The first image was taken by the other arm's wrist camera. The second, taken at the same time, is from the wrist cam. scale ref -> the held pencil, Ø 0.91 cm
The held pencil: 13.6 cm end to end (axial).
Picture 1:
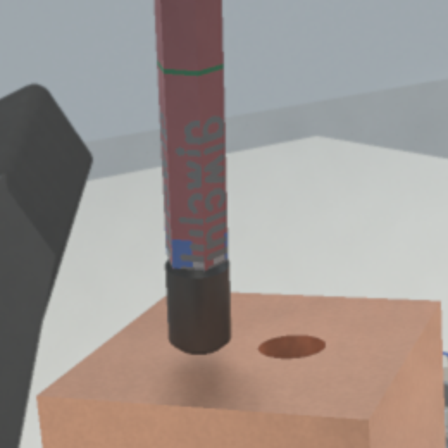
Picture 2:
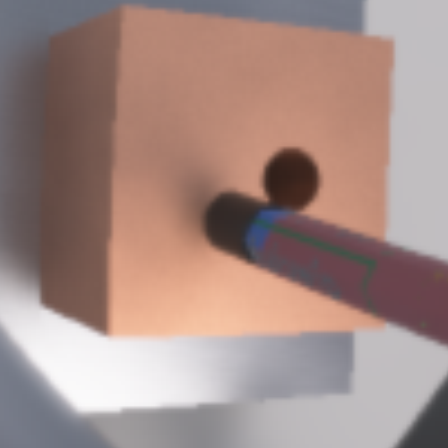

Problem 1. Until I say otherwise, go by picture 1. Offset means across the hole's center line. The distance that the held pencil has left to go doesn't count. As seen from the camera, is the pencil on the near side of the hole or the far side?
near

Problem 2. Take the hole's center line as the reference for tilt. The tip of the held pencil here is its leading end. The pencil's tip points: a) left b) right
a

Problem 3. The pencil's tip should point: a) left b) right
b

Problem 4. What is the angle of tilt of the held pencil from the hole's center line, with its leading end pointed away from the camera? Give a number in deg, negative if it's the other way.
10

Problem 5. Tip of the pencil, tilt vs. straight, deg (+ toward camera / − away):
-10°

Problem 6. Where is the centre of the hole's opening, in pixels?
x=291, y=346

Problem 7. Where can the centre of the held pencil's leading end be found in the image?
x=200, y=342

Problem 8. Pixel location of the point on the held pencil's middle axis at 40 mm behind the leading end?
x=190, y=74

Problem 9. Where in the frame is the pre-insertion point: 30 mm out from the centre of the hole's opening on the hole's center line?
x=279, y=145

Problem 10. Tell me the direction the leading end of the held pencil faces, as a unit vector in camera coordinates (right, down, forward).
[0.00, 0.91, 0.41]

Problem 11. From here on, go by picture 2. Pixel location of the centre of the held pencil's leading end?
x=226, y=220

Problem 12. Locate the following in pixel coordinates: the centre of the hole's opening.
x=291, y=180

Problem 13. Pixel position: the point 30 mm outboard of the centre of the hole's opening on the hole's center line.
x=391, y=182

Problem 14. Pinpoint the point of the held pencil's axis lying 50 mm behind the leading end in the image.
x=438, y=300

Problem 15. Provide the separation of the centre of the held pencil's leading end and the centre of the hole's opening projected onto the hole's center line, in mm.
2.3 mm

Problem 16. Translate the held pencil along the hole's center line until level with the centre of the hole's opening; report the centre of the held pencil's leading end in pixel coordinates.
x=220, y=219

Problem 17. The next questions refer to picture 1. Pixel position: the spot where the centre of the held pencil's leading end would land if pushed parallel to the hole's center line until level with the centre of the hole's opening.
x=201, y=357

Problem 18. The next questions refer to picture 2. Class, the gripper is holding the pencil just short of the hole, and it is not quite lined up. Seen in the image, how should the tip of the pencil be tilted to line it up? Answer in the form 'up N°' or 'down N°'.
down 8°

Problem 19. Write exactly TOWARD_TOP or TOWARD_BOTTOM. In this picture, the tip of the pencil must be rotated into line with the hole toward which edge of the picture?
TOWARD_BOTTOM

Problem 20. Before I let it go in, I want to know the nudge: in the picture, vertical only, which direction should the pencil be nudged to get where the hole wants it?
Up

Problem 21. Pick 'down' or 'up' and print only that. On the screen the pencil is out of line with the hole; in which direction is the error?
down
